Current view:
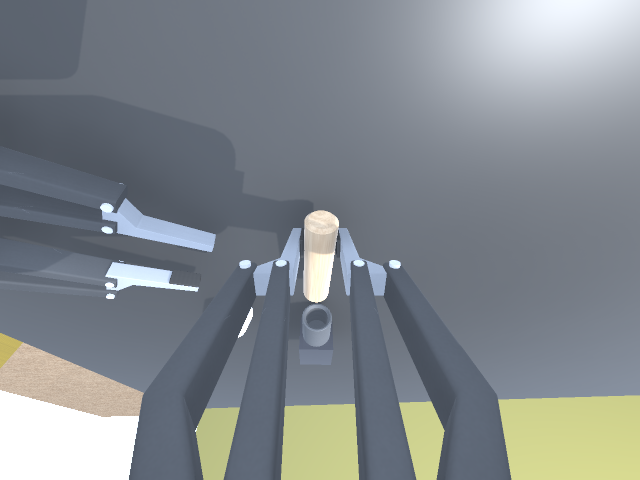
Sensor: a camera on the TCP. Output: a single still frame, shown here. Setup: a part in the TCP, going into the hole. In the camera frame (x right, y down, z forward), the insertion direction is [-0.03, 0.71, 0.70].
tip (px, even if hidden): [315, 292]
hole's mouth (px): [316, 316]
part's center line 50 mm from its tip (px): [319, 248]
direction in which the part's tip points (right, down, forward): [-0.06, 0.69, 0.73]
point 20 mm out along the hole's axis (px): [317, 304]
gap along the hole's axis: 40 mm
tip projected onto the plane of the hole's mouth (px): [315, 318]
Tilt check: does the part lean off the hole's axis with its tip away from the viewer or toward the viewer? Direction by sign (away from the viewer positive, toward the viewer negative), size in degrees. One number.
2
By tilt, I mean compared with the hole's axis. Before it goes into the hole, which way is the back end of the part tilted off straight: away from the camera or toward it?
The back end is tilted 2° toward the camera.
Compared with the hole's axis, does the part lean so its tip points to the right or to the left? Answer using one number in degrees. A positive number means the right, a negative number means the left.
-2
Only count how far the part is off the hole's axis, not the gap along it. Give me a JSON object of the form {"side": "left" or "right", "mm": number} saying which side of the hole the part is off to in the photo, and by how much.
{"side": "left", "mm": 2}
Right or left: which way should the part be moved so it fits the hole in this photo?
right
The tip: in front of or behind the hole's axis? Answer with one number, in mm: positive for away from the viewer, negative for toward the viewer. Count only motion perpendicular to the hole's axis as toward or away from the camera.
-2
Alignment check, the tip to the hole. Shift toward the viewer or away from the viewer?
away
